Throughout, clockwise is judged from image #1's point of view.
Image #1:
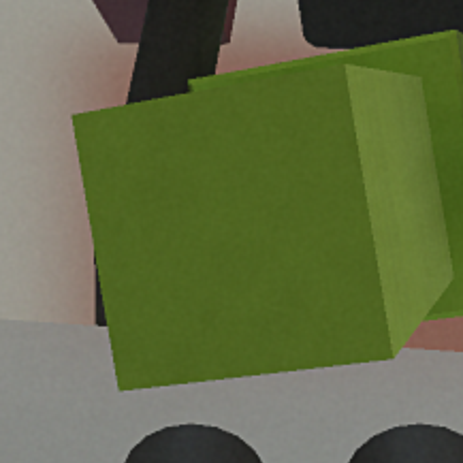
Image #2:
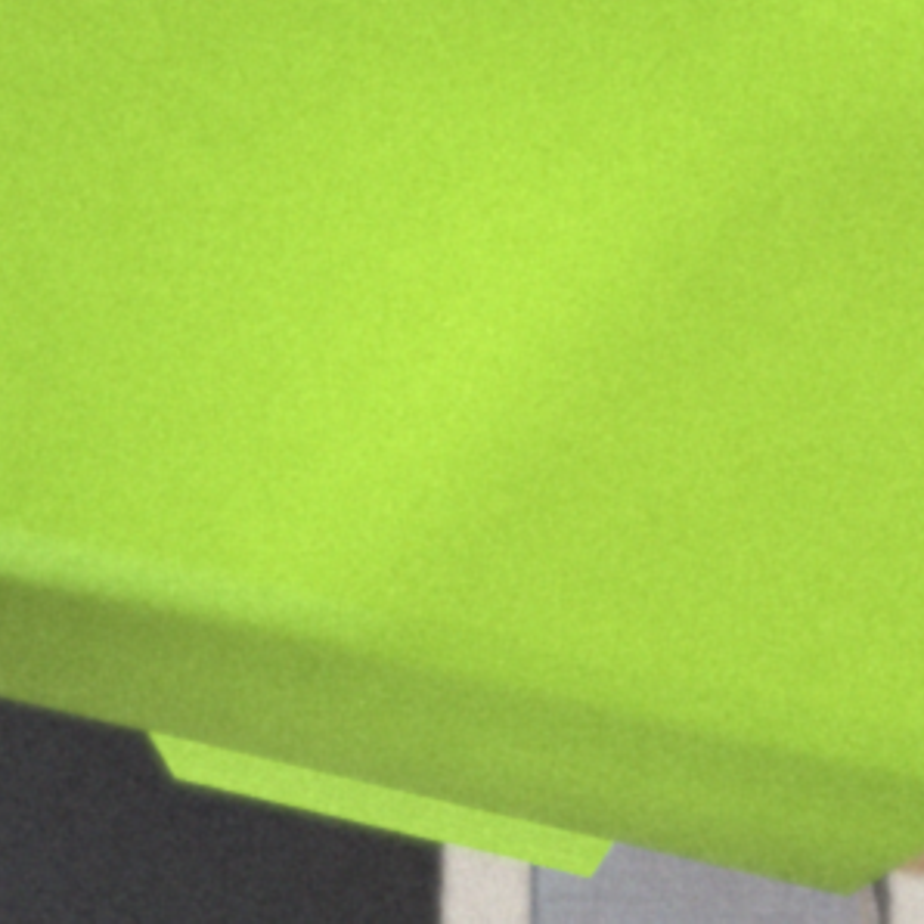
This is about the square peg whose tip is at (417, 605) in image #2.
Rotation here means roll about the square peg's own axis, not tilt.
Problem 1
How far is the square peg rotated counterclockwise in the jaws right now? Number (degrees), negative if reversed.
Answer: 11.2
